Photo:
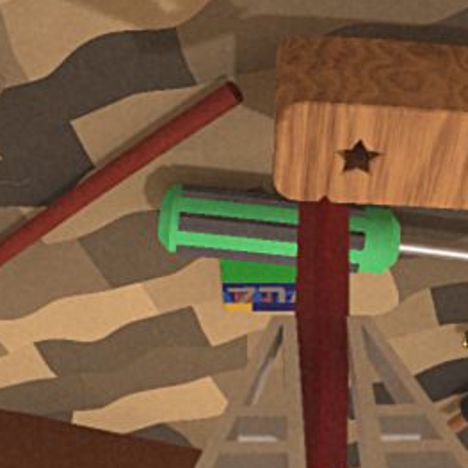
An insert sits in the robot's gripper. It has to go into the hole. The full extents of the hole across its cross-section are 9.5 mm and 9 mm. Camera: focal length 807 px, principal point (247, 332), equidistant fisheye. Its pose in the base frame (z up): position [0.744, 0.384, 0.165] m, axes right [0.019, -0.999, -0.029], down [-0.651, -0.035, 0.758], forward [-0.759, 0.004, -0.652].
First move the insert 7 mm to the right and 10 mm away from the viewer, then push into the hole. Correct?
No. Swing the insert's back end 4° to the right and 17° toward the viewer, pivoting on its tip. Then make that move, and slide it straight in.
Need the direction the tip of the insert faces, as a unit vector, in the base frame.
[0.30, -0.03, -0.95]
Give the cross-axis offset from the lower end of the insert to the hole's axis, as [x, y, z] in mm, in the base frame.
[-8.6, -9.0, 0.0]
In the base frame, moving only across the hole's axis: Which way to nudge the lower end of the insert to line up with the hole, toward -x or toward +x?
-x
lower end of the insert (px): (323, 207)
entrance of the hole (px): (357, 159)
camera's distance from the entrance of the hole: 17.1 cm
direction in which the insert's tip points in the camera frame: [0.06, -0.92, 0.40]
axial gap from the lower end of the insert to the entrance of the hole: 26 mm
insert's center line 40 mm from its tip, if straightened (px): (333, 388)
